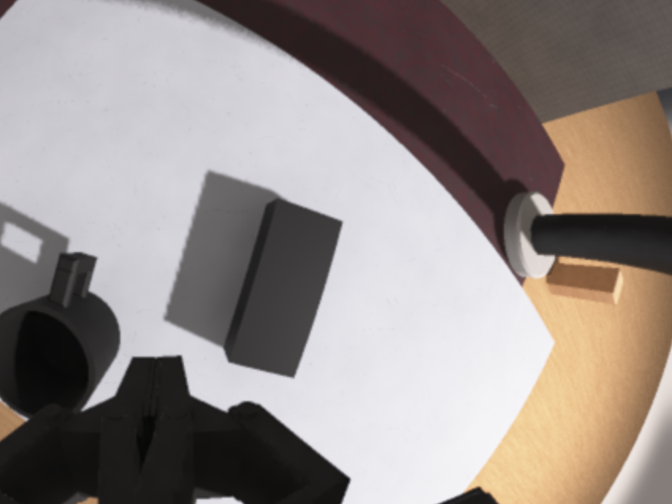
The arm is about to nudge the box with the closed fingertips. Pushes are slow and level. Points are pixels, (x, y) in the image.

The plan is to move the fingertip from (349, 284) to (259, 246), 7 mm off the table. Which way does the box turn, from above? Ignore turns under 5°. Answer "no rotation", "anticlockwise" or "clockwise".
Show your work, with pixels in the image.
In the image, it goes mostly left.
The center of mass is at (281, 288). Projected to the push's height, it's at (277, 286).
The push's line passes above the center of mass.
Pushing left, above the center of mass, turns it counterclockwise.
Answer: anticlockwise
